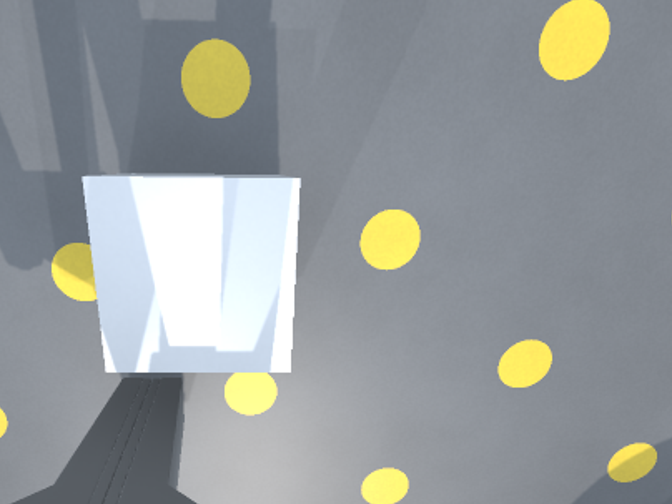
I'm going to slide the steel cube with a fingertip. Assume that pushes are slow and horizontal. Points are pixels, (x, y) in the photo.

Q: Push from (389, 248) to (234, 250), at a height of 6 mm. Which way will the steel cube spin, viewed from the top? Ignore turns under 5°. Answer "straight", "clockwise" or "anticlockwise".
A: straight
